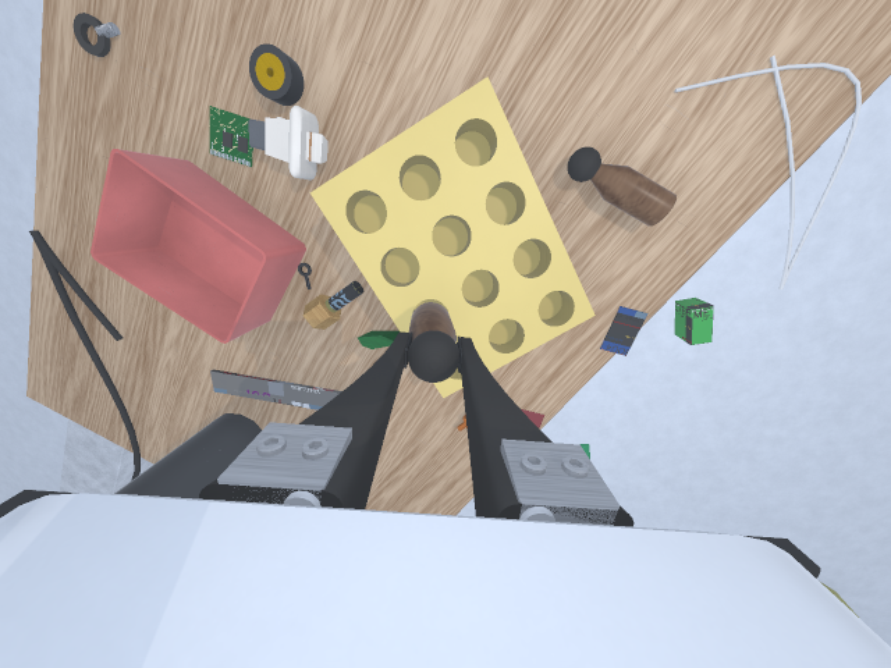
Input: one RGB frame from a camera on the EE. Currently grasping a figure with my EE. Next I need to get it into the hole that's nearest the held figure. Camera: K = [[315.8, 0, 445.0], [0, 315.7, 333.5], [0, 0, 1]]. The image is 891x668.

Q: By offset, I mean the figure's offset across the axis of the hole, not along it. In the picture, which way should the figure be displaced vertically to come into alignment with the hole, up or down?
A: Down
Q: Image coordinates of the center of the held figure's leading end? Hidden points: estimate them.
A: (430, 321)
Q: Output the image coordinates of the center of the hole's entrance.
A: (430, 317)
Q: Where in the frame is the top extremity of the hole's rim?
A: (430, 299)
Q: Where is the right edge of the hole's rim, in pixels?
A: (449, 317)
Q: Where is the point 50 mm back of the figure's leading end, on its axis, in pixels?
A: (432, 343)
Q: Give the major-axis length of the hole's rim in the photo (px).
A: 37 px
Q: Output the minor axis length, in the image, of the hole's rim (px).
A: 36 px
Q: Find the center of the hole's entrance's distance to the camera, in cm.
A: 24.0 cm
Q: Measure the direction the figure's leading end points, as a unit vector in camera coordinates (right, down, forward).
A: [-0.06, -0.26, 0.96]
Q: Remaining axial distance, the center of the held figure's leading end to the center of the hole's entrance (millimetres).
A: Unclear when looking along the axis: about 22 to 47 mm. A side view would help.
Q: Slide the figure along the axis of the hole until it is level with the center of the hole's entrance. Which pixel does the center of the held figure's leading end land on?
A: (430, 312)
